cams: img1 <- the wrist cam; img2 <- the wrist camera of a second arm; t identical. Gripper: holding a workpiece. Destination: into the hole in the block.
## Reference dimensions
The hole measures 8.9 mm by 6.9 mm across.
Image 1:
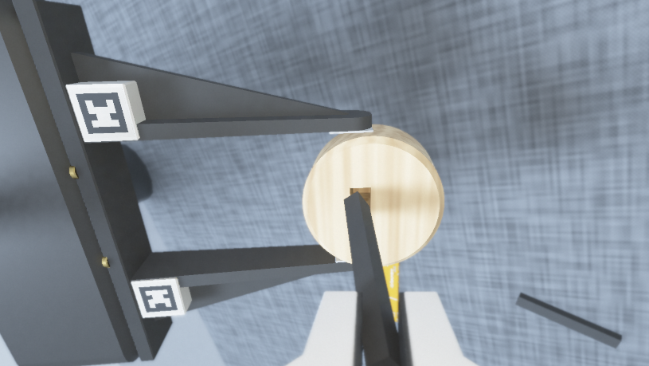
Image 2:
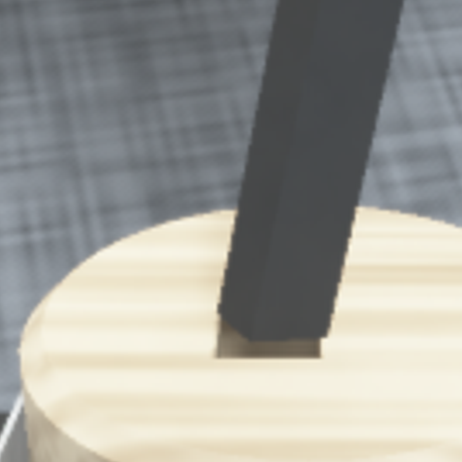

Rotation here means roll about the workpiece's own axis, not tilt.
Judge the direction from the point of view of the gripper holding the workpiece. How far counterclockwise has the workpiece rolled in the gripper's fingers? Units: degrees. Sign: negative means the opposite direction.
31
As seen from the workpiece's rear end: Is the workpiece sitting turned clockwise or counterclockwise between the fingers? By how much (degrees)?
Counterclockwise, 31°
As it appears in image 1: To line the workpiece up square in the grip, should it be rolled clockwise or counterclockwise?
Clockwise
